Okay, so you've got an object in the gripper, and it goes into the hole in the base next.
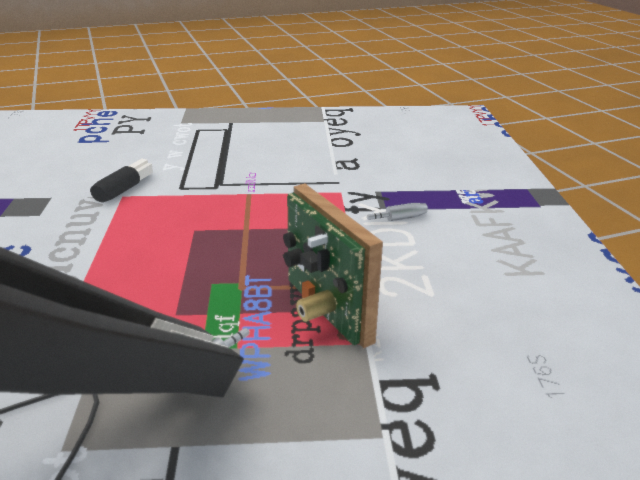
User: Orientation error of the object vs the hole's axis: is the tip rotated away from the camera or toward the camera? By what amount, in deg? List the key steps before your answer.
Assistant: If it were straight, the object would be seen about 72° from end-on
It's seen about 62° from end-on
Its tail end leans 72 - 62 = 10° toward the camera, so its tip points away from the camera
=> Away, 10°
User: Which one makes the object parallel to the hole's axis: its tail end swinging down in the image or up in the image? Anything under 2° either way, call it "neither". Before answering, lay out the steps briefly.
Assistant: Tip at (247, 330)
10 mm back along its center line: (229, 342)
If it were straight, that would be at (226, 338)
The difference has a component of 4.5 px down in the image
At about 2.42 px/mm, that's 4.5 / 2.42 = 1.9 mm
Its tail end leans asin(1.9 / 10) = 11° that way, so its tip points up in the image
=> Up
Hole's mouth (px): (301, 311)
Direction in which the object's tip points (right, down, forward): [0.69, -0.39, 0.61]
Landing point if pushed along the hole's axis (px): (301, 311)
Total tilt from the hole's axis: 15°
